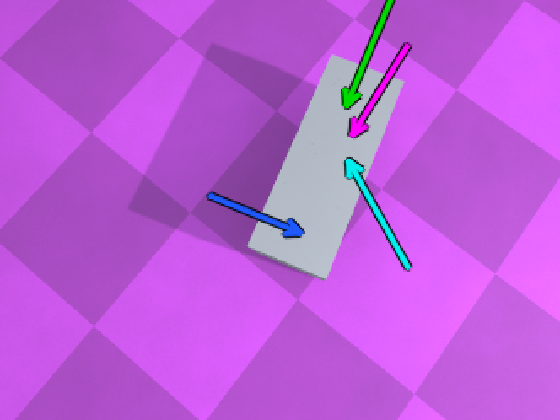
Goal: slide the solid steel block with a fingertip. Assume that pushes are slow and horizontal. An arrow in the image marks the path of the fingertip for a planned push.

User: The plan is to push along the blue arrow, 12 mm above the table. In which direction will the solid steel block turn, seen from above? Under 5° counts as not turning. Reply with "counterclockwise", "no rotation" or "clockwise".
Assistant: counterclockwise
